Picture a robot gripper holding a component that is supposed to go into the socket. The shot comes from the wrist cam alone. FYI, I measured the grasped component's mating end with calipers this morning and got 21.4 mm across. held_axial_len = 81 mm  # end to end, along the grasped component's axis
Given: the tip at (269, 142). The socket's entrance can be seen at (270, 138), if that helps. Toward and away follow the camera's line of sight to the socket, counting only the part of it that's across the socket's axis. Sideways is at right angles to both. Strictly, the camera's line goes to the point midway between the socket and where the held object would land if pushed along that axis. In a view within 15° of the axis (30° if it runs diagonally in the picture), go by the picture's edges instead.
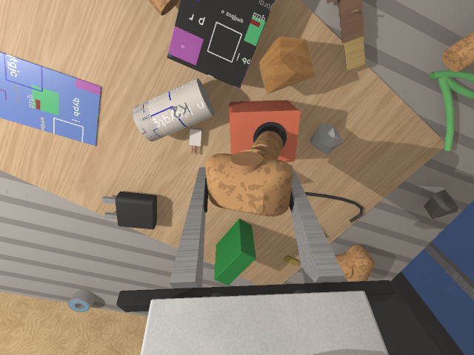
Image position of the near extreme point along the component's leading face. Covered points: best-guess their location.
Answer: (265, 131)
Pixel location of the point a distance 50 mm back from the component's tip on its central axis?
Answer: (254, 171)
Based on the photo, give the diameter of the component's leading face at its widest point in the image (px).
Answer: 25 px
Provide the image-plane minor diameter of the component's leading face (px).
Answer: 23 px
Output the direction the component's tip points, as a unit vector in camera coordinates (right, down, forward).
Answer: [0.32, -0.49, 0.81]
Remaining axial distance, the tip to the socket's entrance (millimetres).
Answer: 5 mm
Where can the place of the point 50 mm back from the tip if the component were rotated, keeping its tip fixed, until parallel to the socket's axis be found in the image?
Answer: (282, 171)
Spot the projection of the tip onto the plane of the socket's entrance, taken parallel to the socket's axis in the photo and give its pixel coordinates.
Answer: (269, 140)
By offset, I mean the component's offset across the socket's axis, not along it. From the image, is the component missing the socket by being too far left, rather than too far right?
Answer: Yes
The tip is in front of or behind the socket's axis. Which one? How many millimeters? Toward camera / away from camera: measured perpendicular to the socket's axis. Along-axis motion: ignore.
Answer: behind, 1 mm
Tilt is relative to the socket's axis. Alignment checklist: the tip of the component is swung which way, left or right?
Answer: right
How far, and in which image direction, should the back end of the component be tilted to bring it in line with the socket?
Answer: 19° to the right
